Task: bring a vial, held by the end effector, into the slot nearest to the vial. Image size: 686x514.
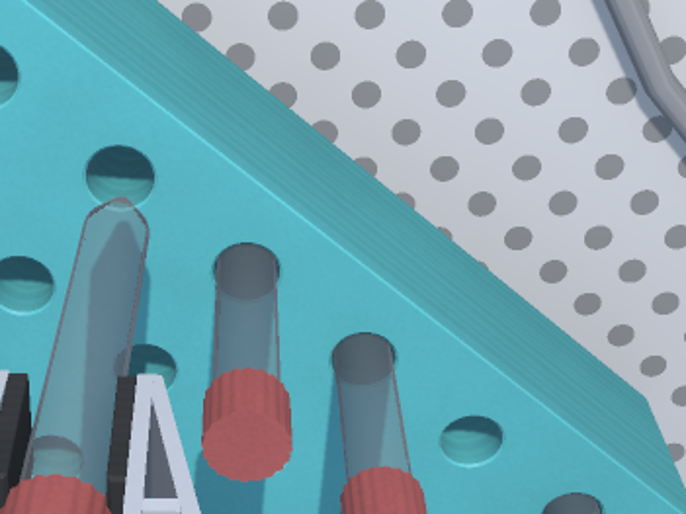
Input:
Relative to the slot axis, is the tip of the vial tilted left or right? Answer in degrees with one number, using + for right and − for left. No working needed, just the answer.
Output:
1
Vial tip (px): (121, 203)
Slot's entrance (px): (119, 178)
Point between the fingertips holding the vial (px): (75, 418)
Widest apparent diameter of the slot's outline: 69 px
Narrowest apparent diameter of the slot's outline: 61 px
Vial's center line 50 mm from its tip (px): (84, 387)
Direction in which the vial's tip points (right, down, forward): [0.05, -0.53, 0.85]
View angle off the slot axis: 28°

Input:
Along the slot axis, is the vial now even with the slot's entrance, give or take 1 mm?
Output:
No
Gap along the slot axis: 8.4 mm
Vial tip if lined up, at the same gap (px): (115, 202)
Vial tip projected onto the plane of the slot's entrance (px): (125, 179)
